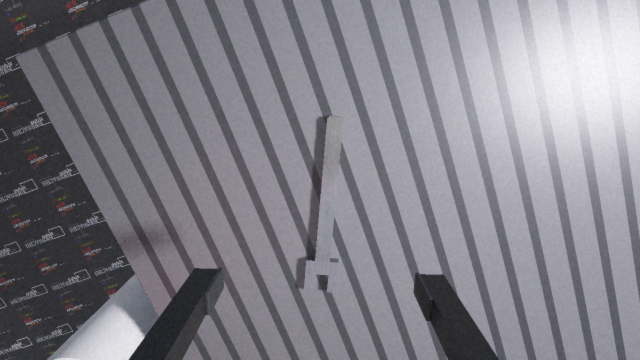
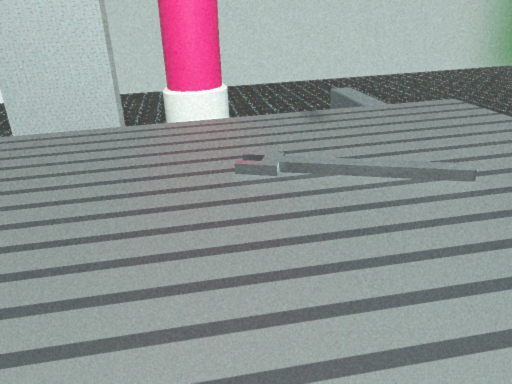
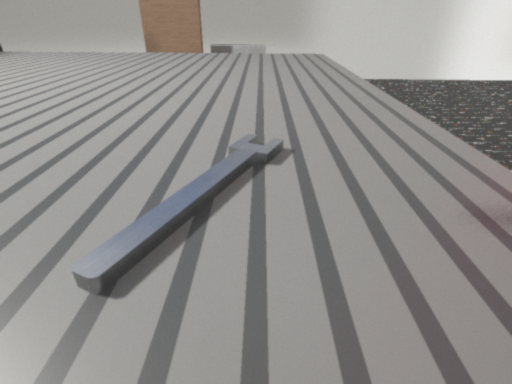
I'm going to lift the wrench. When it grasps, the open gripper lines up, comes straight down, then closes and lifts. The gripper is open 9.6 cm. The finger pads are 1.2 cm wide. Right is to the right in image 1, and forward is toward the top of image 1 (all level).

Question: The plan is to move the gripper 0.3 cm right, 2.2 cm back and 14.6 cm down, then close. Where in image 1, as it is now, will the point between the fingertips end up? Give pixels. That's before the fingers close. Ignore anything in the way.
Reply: [323, 217]

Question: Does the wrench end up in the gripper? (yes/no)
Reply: no

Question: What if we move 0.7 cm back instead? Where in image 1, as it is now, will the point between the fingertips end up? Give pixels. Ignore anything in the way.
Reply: [318, 292]

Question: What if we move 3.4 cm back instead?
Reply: [318, 336]

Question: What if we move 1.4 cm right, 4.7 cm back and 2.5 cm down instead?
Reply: [342, 325]

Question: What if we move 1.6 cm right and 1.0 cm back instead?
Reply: [349, 297]
